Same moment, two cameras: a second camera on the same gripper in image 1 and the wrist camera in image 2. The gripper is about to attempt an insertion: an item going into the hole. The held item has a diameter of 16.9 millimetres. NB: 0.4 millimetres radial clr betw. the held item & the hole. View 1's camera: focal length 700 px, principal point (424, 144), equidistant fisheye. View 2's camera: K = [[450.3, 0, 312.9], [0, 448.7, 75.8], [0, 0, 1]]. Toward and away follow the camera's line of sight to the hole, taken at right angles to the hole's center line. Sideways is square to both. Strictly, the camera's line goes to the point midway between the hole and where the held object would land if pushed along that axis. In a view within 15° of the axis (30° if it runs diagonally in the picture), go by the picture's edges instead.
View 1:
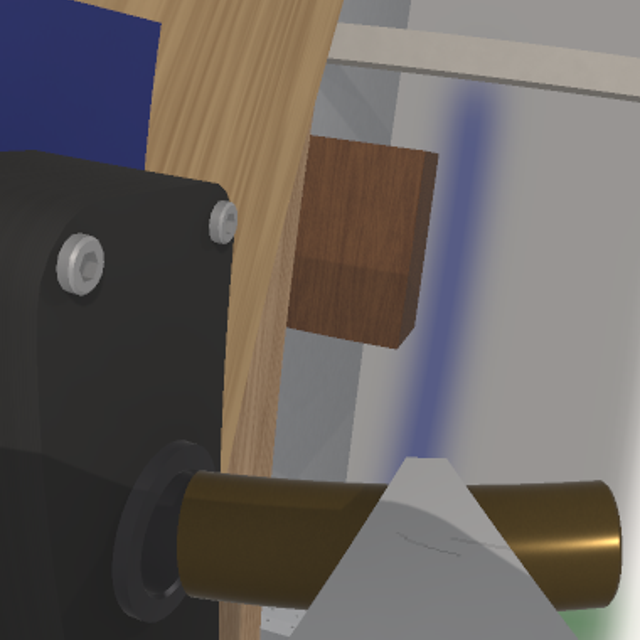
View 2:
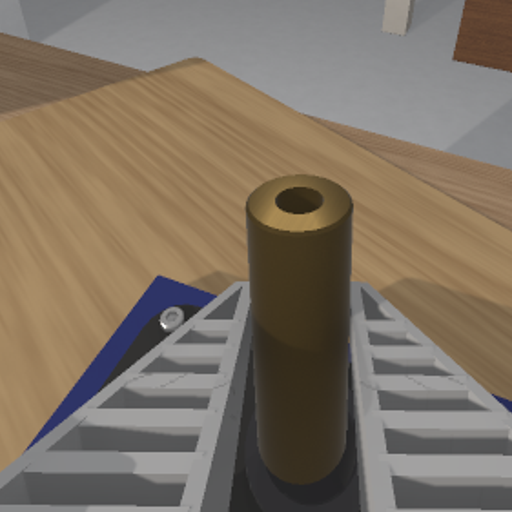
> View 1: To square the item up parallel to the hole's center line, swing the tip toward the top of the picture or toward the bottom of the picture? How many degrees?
11° up
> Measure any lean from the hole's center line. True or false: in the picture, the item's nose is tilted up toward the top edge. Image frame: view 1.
False
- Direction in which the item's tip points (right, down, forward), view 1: [-1.00, -0.02, -0.01]
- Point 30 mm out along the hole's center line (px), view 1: (402, 597)
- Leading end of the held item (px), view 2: (302, 433)
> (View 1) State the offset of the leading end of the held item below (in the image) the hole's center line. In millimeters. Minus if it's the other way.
-1.0
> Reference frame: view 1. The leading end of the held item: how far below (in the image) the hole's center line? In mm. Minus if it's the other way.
-1.0
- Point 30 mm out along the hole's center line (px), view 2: (319, 352)
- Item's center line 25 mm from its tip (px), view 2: (300, 329)
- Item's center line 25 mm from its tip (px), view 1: (396, 549)
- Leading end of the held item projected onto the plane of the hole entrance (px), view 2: (301, 442)
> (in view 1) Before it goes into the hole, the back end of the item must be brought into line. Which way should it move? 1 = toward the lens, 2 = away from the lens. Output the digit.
1
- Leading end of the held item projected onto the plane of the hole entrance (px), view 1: (173, 525)
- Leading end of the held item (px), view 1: (198, 534)
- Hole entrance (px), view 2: (311, 442)
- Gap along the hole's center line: 3.5 mm
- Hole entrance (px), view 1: (176, 534)
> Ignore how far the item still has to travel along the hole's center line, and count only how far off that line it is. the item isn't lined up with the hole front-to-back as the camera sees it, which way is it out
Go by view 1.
forward, toward the camera
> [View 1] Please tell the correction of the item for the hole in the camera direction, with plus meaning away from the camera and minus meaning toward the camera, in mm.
+1.6 mm
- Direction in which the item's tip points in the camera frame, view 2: [0.00, 0.96, 0.30]
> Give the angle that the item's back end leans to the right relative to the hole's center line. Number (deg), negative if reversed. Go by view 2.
-4
